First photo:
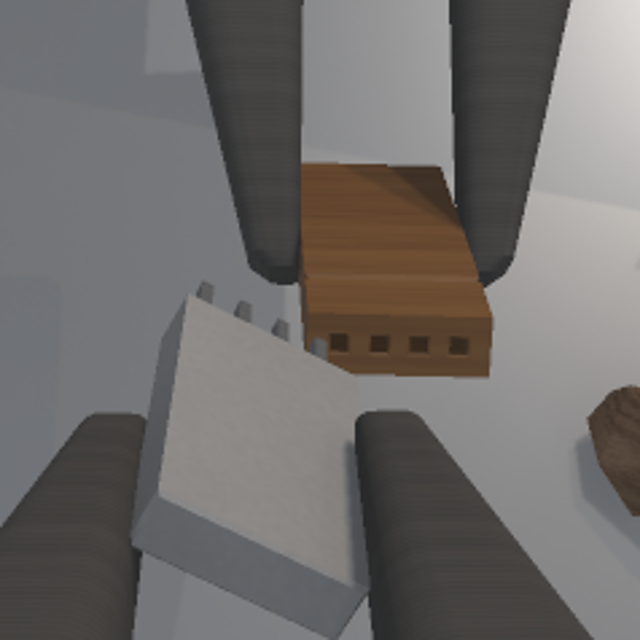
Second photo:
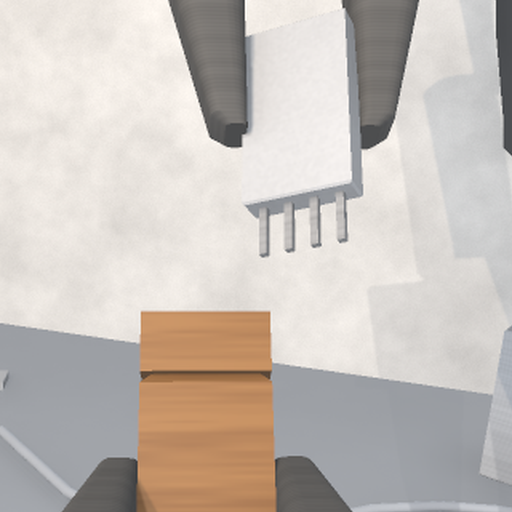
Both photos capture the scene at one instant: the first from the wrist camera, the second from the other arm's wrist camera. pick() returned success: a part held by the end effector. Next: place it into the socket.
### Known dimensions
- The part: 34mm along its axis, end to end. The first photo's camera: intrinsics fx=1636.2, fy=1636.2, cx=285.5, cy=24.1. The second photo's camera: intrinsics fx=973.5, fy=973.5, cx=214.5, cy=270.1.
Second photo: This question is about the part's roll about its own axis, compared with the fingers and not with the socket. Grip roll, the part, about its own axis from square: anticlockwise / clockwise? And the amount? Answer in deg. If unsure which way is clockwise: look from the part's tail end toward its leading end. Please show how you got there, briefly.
Across its leading end, its midline runs from [260, 256] to [346, 239]
Square in the fingers, that would run from [256, 246] to [348, 249]
So it's rolled about 28° clockwise
Answer: clockwise, 28°
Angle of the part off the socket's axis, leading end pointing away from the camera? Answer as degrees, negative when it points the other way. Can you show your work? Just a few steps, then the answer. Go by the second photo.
Leading end at [302, 248]
30 mm back along its center line: [299, 54]
If it were straight, that would be at [293, 47]
The difference has a component of 6.9 px further from the camera
At about 4.22 px/mm, that's 6.9 / 4.22 = 1.6 mm
Its tail end leans asin(1.6 / 30) = 3° that way, so its leading end points nearer to the camera
Answer: -3
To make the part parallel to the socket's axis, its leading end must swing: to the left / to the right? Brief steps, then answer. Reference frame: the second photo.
Leading end at [302, 248]
30 mm back along its center line: [299, 54]
If it were straight, that would be at [293, 47]
The difference has a component of 6.2 px to the right
At about 7.26 px/mm, that's 6.2 / 7.26 = 0.9 mm
Its tail end leans asin(0.9 / 30) = 2° that way, so its leading end points to the left
Answer: right
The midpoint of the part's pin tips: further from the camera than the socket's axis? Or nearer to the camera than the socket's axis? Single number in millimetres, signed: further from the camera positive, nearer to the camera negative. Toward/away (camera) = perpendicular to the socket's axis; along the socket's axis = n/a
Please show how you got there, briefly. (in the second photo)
The second photo: leading end at [302, 248], socket at [205, 318]
The first photo: leading end at [262, 316], socket at [399, 345]
Let g be the gap along the axis, d the offset away from the second photo's camera, and s the offset to the right in the second photo
s ≈ 12.6 mm
In the second photo it looks 8.8 mm out along the axis: 0.94 g - 0.33 d + 0.02 s = 8.8
In the first photo it looks -4.5 mm out along the axis: 0.43 g + 0.86 d - 0.26 s = -4.5
Solving: g = 7.3 mm, d = -5.1 mm
Answer: -5.1
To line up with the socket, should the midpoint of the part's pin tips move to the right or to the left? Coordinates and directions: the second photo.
left
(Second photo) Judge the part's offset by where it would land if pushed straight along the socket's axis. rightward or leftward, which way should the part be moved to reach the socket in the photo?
leftward
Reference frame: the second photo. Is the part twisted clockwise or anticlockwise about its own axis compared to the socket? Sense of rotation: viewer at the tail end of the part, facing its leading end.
clockwise
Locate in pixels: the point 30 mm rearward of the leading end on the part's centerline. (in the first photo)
[250, 531]
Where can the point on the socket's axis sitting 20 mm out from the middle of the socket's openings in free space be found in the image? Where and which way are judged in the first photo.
[422, 460]
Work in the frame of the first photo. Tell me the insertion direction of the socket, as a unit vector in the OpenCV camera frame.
[-0.02, -0.24, 0.97]
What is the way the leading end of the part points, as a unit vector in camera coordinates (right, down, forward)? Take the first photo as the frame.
[0.01, -0.29, 0.96]
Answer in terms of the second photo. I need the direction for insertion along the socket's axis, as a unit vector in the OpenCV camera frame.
[0.01, 0.93, -0.37]
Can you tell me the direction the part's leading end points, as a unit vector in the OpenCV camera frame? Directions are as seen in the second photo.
[-0.02, 0.91, -0.42]
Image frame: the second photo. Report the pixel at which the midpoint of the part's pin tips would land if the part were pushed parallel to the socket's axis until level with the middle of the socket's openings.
[305, 302]
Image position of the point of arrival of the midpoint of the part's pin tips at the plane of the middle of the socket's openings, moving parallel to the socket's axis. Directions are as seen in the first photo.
[261, 281]
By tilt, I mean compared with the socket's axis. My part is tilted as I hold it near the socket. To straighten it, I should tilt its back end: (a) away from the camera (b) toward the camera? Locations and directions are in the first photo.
b
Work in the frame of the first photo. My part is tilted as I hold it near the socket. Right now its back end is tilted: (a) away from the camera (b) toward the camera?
a
